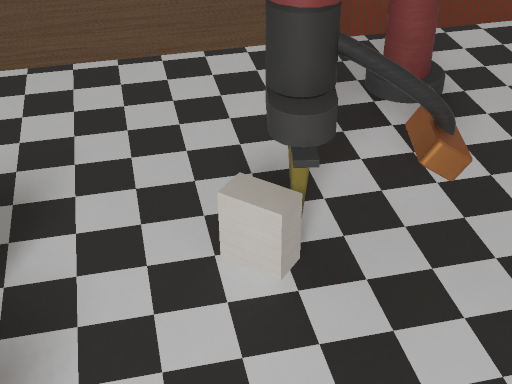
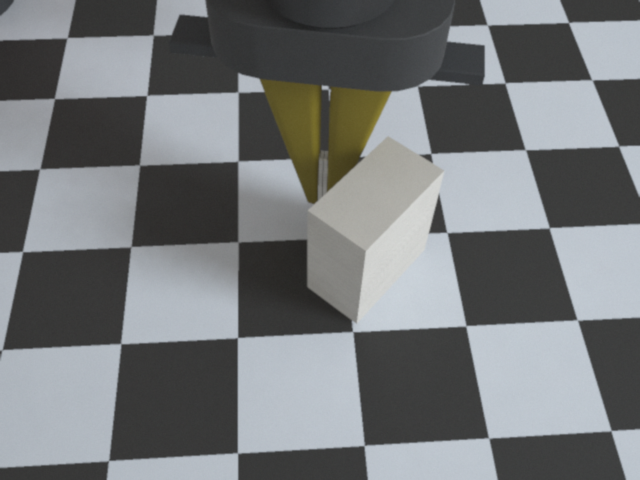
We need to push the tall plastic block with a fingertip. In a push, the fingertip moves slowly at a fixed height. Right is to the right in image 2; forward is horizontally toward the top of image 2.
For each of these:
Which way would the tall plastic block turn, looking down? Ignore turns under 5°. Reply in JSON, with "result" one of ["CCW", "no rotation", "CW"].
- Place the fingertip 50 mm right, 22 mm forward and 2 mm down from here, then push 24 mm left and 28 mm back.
{"result": "CCW"}
